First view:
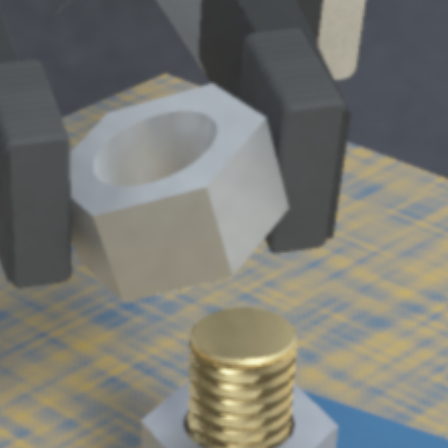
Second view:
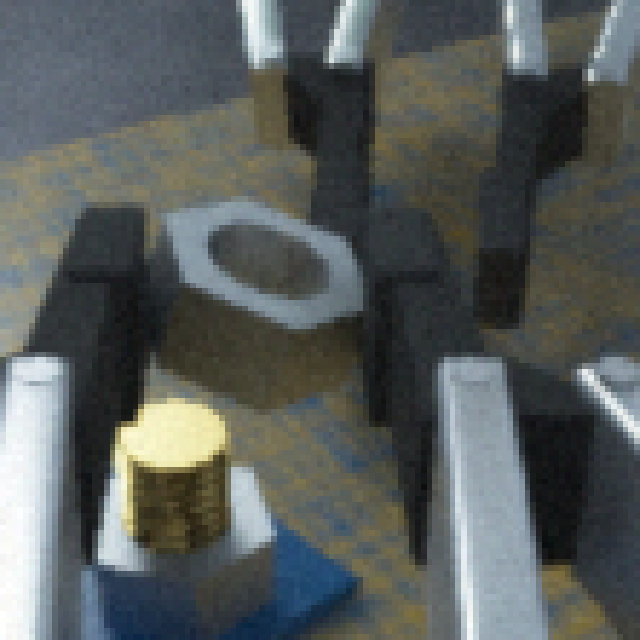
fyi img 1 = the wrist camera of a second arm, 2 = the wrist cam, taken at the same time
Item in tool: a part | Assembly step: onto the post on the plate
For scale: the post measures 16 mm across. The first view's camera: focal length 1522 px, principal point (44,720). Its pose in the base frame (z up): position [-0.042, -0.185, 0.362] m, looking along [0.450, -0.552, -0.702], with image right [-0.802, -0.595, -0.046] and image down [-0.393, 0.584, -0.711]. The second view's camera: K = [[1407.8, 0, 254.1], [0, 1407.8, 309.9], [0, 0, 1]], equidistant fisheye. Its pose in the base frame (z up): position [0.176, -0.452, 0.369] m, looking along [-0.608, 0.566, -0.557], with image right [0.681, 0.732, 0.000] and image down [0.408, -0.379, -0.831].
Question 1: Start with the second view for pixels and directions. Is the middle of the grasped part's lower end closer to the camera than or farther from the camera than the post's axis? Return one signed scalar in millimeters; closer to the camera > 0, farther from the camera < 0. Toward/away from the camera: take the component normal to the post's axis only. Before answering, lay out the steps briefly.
The second view: leading end at (238,343), post at (173,433)
The first view: leading end at (182,236), post at (243,333)
Let g be the gap along the axis, d the offset away from the second view's camera, and s the offset to the right in the second view
s ≈ 9.2 mm
In the second view it looks 11.4 mm out along the axis: 0.78 g + 0.63 d - 0.02 s = 11.4
In the first view it looks 12.6 mm out along the axis: 0.86 g - 0.48 d - 0.17 s = 12.6
Solving: g = 15.8 mm, d = -1.2 mm
Final answer: 1.2
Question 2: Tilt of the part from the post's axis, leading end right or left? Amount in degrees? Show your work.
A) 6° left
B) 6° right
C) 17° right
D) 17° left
Leading end at (238,343)
10 mm back along its center line: (261,282)
If it were straight, that would be at (238,279)
The difference has a component of 22.9 px right
At about 7.81 px/mm, that's 22.9 / 7.81 = 2.9 mm
Its tail end leans asin(2.9 / 10) = 17° that way, so its leading end points left
Final answer: D
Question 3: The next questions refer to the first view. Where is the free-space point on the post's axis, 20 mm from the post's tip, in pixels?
(250,201)
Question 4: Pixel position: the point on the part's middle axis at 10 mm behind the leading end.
(161,172)
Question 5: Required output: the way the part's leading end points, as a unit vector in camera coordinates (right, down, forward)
[0.33, 0.63, 0.70]
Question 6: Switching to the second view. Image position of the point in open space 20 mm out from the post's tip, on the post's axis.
(168,314)
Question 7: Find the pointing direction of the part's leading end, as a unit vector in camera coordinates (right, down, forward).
[-0.29, 0.80, 0.53]
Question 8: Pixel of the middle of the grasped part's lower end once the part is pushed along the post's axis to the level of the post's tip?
(239,436)
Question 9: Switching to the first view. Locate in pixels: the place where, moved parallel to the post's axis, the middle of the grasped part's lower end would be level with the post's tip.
(180,339)
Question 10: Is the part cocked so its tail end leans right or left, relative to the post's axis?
Left
